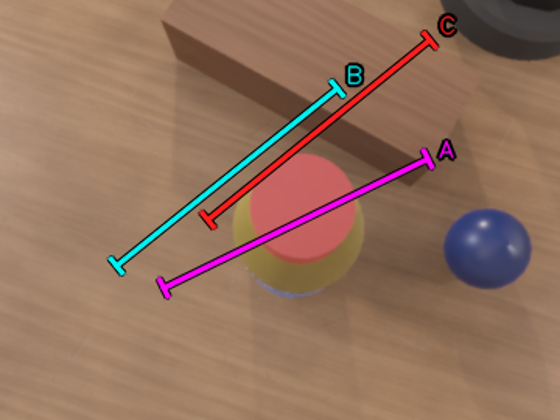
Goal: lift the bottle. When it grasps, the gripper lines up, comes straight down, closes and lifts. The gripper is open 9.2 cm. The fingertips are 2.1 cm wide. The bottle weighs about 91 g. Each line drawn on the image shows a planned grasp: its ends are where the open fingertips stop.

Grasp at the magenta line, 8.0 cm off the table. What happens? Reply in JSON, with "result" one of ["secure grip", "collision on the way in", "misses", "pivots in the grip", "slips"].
{"result": "secure grip"}
